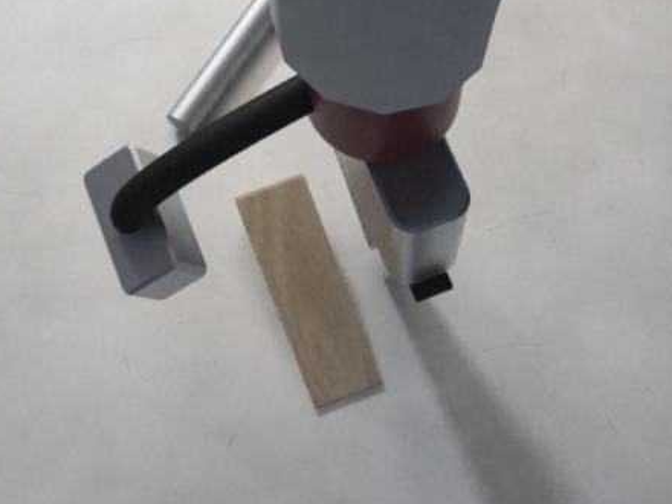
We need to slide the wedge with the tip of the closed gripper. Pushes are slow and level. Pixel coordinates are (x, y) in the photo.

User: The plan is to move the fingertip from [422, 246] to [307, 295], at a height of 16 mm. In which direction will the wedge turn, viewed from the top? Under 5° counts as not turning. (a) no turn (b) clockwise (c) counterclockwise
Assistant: b
